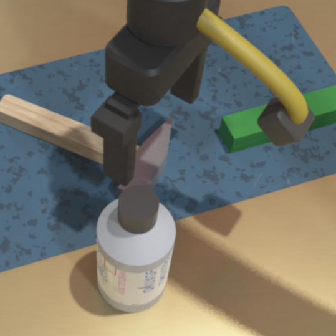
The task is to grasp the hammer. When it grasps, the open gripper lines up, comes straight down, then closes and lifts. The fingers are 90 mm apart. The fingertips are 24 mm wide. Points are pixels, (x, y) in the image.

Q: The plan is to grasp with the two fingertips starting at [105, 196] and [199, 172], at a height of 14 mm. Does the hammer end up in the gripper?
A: Yes.
